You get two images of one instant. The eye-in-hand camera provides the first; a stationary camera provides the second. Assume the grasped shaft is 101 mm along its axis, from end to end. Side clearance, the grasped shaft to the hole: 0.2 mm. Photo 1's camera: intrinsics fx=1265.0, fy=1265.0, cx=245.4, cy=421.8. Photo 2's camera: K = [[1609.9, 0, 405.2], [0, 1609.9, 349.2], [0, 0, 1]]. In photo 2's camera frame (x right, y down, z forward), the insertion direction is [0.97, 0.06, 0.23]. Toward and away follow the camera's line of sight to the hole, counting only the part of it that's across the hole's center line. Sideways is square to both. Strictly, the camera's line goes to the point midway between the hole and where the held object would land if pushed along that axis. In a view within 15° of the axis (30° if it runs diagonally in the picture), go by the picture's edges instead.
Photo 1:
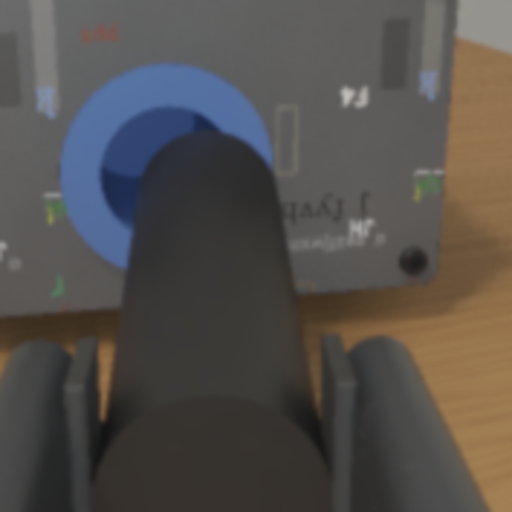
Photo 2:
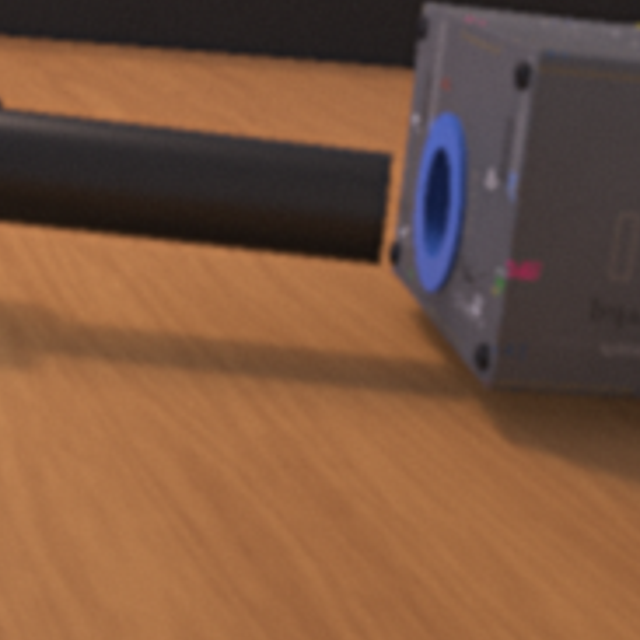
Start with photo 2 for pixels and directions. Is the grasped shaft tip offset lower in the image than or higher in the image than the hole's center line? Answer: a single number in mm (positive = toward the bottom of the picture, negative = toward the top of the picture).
2.3
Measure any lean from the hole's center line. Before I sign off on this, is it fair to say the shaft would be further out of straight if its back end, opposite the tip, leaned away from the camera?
Yes
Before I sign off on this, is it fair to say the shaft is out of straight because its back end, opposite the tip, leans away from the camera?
Yes
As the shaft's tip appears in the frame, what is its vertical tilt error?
Tip tilted down
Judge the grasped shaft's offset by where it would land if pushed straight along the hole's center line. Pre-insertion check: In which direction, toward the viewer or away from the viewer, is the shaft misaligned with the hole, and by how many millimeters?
Toward the viewer, 4.6 mm
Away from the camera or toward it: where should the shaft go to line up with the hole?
Away from it
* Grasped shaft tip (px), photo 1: x=208, y=200
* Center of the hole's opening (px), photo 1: x=168, y=174
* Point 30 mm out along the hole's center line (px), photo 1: x=198, y=226
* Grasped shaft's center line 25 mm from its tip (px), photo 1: x=208, y=248
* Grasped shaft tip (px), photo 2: x=386, y=209
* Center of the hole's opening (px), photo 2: x=436, y=203
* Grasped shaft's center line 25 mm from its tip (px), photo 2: x=268, y=196
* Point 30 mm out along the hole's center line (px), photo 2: x=300, y=191
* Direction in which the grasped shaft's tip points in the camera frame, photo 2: [0.99, 0.11, 0.06]
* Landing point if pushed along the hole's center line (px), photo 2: x=440, y=213
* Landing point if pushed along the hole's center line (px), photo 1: x=195, y=180
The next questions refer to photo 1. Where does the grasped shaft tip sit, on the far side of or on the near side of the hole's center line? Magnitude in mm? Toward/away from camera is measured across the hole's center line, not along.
Far side, 3.6 mm
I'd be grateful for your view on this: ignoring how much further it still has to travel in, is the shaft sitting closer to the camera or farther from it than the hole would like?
farther
